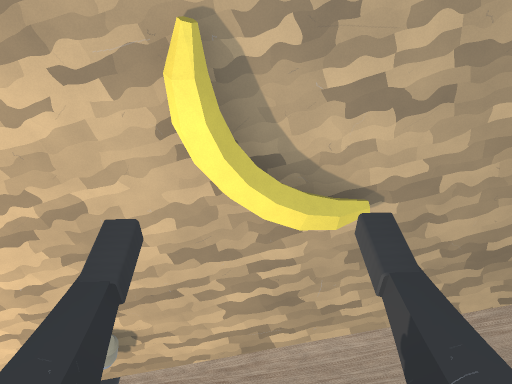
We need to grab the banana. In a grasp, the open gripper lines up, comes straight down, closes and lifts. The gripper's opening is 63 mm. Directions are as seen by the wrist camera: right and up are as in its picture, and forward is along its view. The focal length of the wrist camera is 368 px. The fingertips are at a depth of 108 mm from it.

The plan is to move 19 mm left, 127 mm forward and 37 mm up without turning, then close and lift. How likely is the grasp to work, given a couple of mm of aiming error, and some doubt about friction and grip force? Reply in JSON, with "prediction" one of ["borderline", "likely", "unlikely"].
{"prediction": "unlikely"}

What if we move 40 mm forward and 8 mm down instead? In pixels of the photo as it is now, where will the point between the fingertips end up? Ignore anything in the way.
(251, 236)

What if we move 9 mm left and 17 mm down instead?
(218, 283)
